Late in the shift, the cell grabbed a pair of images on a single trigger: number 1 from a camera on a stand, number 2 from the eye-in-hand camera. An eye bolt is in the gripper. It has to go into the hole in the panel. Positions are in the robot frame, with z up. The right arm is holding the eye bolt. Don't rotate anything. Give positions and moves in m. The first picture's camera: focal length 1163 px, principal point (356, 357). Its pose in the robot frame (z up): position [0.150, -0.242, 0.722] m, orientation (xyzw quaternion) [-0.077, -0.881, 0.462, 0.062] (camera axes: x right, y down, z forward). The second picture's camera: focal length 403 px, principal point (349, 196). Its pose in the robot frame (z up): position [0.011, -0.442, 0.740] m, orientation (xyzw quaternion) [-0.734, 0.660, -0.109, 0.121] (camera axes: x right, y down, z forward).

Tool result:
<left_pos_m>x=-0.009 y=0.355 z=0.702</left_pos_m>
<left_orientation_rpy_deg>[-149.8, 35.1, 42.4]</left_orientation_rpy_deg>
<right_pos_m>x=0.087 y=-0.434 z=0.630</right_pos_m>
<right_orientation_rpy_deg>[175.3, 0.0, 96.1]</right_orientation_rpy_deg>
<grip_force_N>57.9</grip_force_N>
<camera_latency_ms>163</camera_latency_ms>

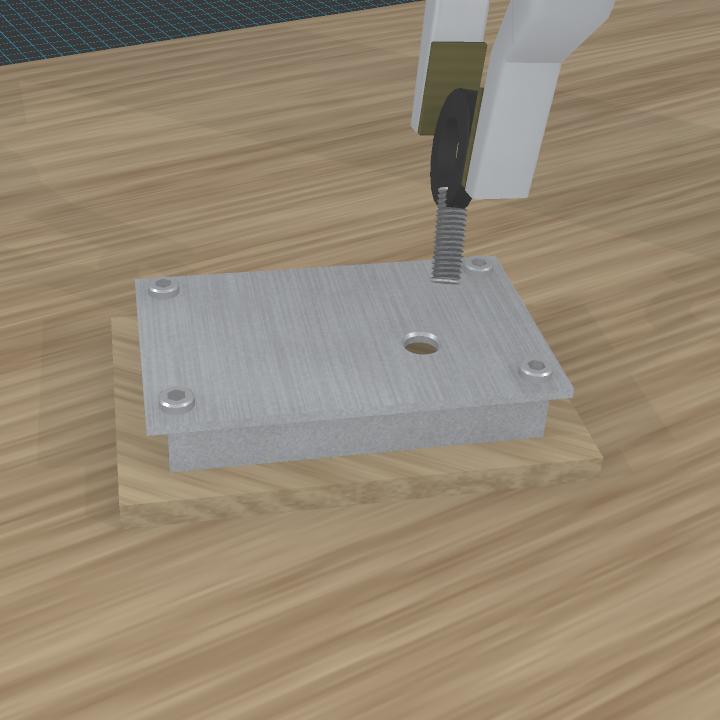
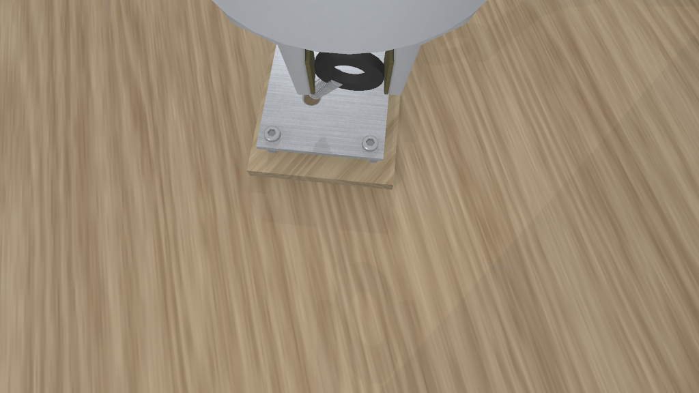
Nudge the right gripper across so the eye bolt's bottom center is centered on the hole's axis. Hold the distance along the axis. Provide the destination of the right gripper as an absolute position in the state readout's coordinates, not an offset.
x=0.091 y=-0.431 z=0.630
